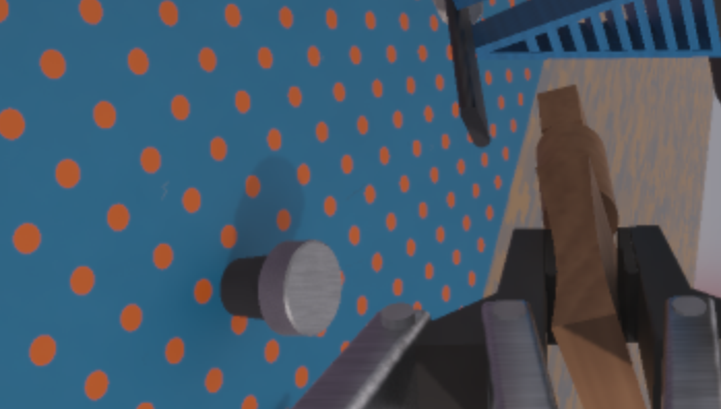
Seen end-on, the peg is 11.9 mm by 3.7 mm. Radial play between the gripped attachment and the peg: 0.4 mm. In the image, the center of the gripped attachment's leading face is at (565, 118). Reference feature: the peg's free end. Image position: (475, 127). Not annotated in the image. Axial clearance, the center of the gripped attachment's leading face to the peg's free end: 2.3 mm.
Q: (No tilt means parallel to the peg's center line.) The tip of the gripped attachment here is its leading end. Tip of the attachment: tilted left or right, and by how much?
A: Right by 4°
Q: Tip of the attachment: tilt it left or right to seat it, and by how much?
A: Left by 4°
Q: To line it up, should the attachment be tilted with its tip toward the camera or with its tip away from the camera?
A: Tilt it 4° with its tip toward the camera.
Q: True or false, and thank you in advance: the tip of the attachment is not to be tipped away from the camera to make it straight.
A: True
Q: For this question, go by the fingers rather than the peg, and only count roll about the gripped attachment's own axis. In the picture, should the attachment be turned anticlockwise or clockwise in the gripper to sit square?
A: clockwise
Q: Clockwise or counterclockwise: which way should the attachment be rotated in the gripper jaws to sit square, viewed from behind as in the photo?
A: Clockwise
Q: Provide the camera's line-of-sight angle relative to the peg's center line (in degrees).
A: 42
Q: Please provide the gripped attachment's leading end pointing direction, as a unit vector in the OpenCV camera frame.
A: [-0.07, -0.64, 0.76]
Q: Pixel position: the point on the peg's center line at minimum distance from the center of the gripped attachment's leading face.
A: (476, 135)
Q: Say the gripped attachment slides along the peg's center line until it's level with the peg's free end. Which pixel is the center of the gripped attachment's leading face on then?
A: (563, 111)
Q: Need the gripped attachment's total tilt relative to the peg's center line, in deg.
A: 6
